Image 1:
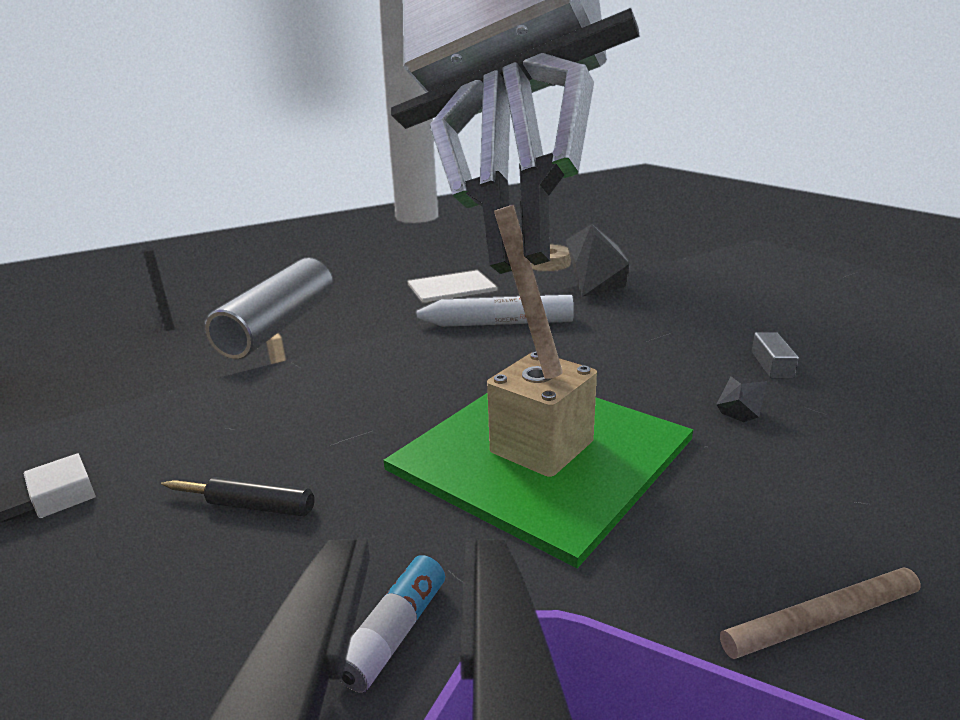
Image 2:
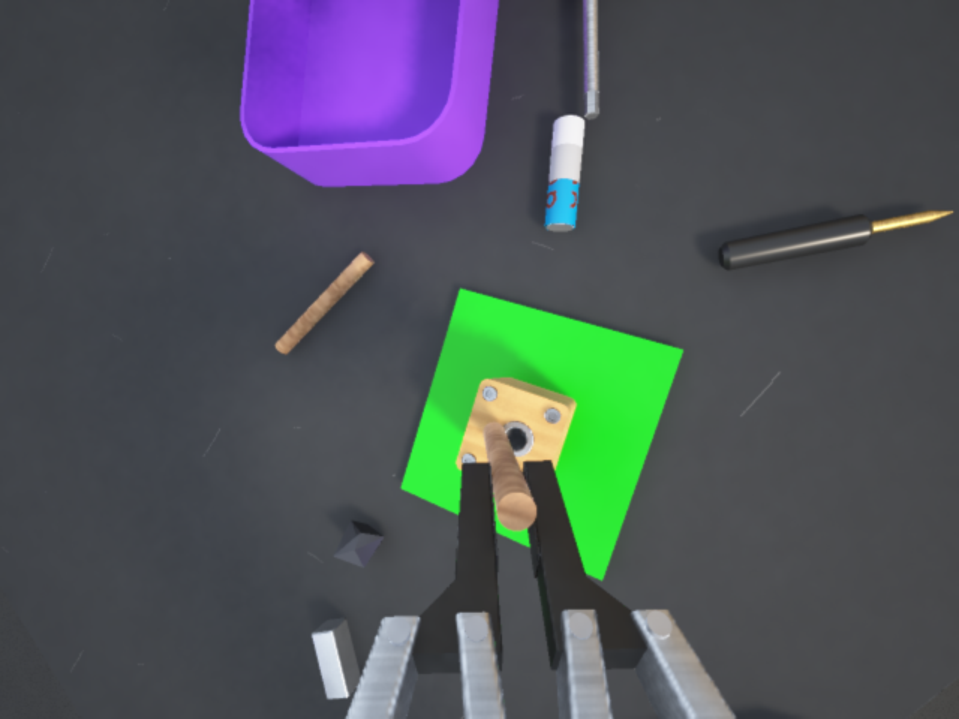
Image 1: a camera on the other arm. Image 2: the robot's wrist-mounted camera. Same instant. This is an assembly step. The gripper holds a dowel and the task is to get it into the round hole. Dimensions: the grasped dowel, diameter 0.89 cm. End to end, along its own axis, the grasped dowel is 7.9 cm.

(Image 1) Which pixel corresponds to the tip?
(553, 374)
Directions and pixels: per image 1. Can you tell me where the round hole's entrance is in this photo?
(537, 372)
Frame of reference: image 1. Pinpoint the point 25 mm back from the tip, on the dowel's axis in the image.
(538, 324)
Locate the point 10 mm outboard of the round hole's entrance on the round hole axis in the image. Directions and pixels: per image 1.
(537, 353)
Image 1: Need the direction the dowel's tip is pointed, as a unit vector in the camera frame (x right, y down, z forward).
[0.30, 0.92, 0.25]
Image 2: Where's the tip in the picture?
(493, 432)
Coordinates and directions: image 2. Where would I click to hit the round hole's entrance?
(515, 439)
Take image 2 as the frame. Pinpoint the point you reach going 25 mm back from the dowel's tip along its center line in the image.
(498, 448)
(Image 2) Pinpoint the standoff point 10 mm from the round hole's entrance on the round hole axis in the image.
(510, 443)
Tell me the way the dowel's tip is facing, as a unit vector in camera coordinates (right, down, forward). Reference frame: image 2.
[0.01, -0.07, 1.00]
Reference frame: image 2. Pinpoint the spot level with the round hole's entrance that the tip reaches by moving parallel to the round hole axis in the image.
(494, 432)
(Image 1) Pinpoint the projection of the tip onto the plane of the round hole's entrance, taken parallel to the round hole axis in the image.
(553, 377)
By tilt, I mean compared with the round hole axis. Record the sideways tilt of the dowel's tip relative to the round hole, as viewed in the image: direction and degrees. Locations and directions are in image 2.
Left, 18°
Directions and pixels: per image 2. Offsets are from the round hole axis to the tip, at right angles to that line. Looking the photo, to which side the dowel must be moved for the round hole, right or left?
Right
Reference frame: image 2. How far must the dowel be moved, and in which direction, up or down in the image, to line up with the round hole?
2 mm down
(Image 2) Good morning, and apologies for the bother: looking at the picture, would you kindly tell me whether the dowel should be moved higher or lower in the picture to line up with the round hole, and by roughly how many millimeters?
Lower, by 2 mm
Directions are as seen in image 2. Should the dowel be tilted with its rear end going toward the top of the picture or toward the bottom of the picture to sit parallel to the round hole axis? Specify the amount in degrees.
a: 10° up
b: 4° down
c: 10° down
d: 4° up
d
